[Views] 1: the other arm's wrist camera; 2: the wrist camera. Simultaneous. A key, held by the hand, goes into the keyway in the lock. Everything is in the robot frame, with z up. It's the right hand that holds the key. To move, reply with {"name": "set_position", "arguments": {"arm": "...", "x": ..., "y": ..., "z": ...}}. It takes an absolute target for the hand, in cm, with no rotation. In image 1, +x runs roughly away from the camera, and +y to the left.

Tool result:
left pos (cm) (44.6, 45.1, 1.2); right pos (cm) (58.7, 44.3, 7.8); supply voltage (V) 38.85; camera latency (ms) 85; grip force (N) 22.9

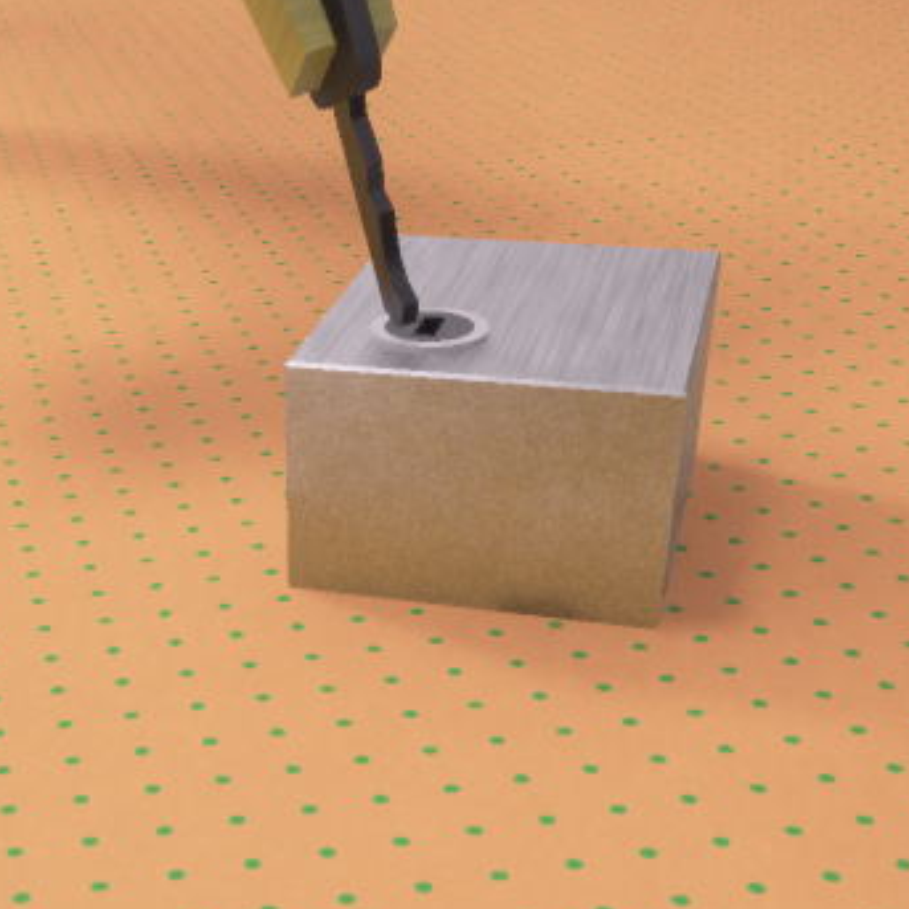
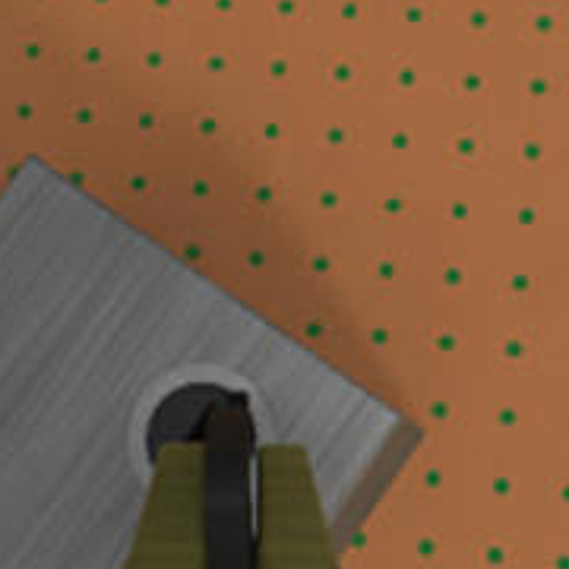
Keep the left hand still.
{"name": "set_position", "arguments": {"arm": "left", "x": 44.6, "y": 45.1, "z": 1.2}}
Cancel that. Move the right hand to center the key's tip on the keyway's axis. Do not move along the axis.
{"name": "set_position", "arguments": {"arm": "right", "x": 59.2, "y": 44.0, "z": 7.8}}
